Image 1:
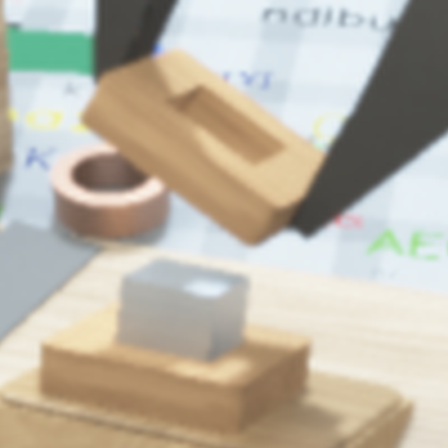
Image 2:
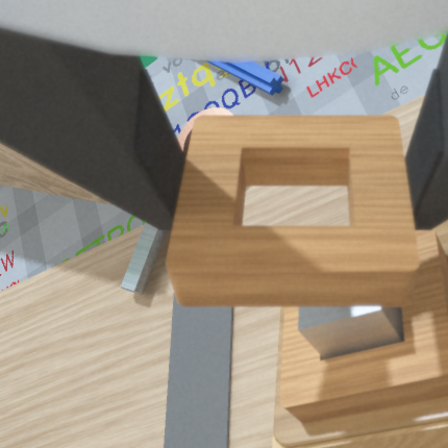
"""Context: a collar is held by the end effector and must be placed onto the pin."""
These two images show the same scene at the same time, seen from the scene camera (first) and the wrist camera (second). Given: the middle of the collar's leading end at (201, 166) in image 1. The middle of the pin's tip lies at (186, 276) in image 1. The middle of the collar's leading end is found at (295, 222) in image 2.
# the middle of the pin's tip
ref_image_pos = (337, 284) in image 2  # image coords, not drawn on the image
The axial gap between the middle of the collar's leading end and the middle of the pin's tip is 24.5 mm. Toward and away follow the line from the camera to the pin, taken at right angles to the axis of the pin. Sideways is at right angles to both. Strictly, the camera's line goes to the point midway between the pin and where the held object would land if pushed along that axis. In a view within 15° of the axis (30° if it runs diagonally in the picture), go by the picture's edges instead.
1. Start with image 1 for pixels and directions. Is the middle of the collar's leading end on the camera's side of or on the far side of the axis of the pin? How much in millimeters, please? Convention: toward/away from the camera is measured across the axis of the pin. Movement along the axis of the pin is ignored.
Camera's side, 0.6 mm
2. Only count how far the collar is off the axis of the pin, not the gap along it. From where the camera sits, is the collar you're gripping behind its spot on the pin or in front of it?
In front
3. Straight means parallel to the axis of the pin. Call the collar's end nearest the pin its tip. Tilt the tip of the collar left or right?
Right
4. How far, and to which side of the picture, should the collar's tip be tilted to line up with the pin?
24° to the right
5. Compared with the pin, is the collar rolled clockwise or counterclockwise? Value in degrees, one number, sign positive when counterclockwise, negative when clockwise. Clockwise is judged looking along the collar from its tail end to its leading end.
1
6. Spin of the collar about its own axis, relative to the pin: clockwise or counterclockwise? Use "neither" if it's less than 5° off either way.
neither
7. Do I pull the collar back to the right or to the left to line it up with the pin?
left
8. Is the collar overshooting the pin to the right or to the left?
right
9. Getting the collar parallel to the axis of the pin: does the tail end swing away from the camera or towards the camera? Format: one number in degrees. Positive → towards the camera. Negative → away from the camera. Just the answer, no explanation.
-9
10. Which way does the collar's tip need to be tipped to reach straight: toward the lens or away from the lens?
Toward the lens, by 9°.
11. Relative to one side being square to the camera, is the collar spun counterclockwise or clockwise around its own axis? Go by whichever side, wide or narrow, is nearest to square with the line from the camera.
Clockwise
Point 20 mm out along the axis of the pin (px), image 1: (196, 186)
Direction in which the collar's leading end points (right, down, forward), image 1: [-0.53, 0.76, 0.37]
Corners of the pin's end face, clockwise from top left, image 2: (300, 262), (376, 239), (381, 309), (297, 330)
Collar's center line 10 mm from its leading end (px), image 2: (294, 188)
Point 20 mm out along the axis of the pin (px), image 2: (302, 234)
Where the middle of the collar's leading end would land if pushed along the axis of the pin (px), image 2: (340, 284)
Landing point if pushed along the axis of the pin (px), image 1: (189, 277)
